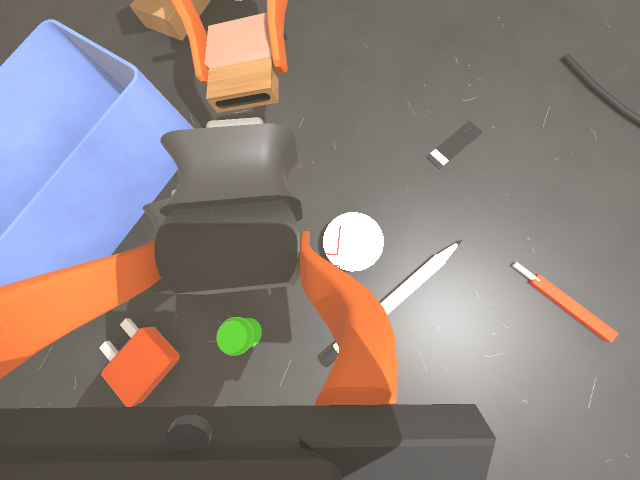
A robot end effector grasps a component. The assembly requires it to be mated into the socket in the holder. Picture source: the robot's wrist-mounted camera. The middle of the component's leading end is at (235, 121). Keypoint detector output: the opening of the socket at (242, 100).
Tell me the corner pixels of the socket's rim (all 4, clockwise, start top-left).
(213, 101), (267, 92), (271, 100), (219, 109)

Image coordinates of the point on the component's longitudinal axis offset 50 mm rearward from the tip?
(239, 222)

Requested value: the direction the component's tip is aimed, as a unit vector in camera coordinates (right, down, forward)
[-0.10, -0.97, 0.21]

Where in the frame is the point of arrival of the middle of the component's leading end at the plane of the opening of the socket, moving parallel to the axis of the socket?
(236, 105)

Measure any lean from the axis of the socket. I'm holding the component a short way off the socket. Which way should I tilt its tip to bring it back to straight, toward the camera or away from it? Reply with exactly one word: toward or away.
away

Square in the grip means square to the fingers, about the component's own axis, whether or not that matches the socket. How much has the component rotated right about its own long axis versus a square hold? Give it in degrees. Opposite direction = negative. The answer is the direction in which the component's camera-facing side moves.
0.2

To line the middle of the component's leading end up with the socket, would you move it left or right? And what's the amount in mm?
right, 3 mm

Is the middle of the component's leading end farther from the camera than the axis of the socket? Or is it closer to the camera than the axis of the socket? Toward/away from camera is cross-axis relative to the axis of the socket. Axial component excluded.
farther

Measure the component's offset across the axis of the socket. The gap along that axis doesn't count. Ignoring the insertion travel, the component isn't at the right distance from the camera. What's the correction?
Bring it closer to the camera.

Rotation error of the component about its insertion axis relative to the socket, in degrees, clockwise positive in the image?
+12.5

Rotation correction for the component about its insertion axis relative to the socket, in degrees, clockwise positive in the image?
-12.5
